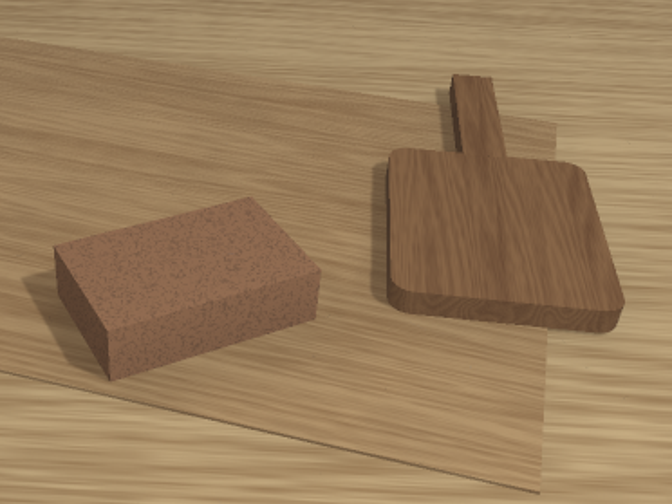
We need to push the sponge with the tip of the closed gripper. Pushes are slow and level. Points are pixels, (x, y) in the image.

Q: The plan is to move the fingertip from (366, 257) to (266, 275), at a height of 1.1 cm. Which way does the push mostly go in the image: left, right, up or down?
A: left

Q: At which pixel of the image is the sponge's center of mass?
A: (185, 282)

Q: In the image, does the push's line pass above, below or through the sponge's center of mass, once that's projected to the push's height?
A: Through it

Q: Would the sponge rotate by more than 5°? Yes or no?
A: No
